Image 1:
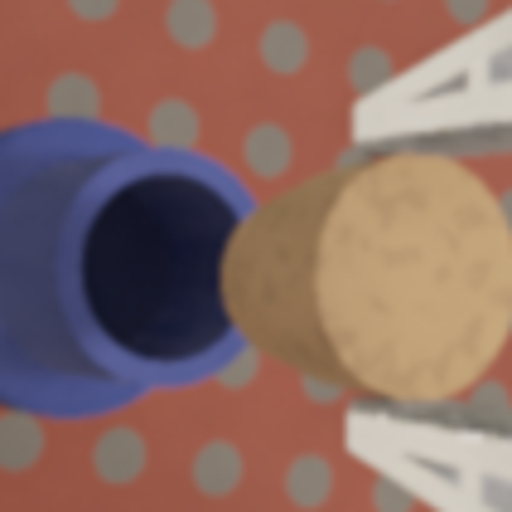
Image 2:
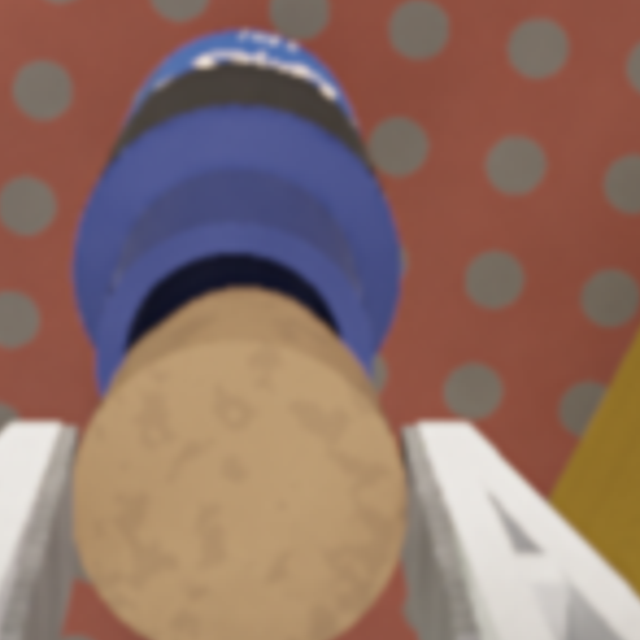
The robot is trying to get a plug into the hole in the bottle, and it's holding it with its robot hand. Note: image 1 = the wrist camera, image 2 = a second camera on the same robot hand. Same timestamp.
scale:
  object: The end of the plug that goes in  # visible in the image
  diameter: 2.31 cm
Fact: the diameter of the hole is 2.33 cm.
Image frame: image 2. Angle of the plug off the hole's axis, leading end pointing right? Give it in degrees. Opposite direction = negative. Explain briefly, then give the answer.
Leading end at (244, 386)
20 mm back along its center line: (239, 479)
If it were straight, that would be at (242, 486)
The difference has a component of 3.3 px left
At about 13.22 px/mm, that's 3.3 / 13.22 = 0.2 mm
Its back end leans asin(0.2 / 20) = 1° that way, so its leading end points right
So: +1
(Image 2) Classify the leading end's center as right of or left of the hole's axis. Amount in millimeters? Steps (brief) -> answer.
Leading end at (244, 386), hole at (234, 358)
Gap along the axis ≈ 21.6 mm
Pushed straight in, it lands at (245, 309)
Its miss has a component of 10.0 px right
Scale that way ≈ 9.45 px/mm
Offset = 10.0 / 9.45 = 1.1 mm
So: 1.1 mm right
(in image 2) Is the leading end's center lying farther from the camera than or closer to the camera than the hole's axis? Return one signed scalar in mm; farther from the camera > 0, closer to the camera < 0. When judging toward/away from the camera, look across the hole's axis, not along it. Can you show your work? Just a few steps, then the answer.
Image 2: leading end at (244, 386), hole at (234, 358)
Image 1: leading end at (292, 278), hole at (168, 267)
Let g be the gap along the axis, d the offset away from image 2's camera, and s the offset to the right in image 2
s ≈ 1.1 mm
In image 2 it looks 2.4 mm out along the axis: 0.35 g + 0.94 d - 0.01 s = 2.4
In image 1 it looks 14.0 mm out along the axis: 0.42 g - 0.9 d - 0.04 s = 14.0
Solving: g = 21.7 mm, d = -5.5 mm
So: -5.5
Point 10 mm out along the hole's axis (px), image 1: (204, 267)
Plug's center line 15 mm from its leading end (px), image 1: (366, 277)
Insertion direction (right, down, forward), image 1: [-0.47, 0.02, 0.88]
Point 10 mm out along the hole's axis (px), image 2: (232, 394)
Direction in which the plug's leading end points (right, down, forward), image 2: [0.02, -0.10, 0.99]
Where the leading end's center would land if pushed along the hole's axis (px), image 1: (207, 277)
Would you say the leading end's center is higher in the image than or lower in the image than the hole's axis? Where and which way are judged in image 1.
Lower
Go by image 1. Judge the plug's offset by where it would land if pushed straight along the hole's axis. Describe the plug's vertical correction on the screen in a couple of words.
Move it up
